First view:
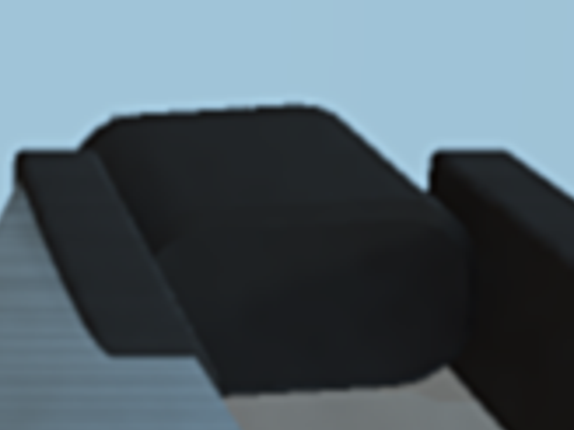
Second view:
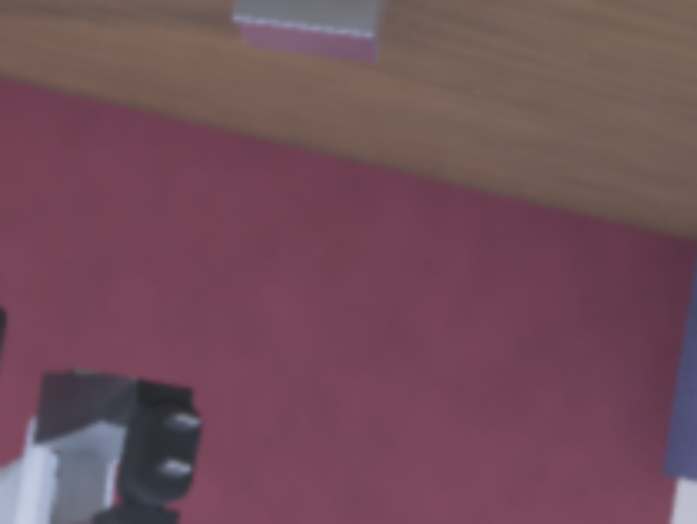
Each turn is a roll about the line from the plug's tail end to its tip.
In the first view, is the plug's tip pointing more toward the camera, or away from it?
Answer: away
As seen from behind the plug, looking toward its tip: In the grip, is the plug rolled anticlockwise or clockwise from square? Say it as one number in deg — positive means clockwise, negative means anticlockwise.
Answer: -4
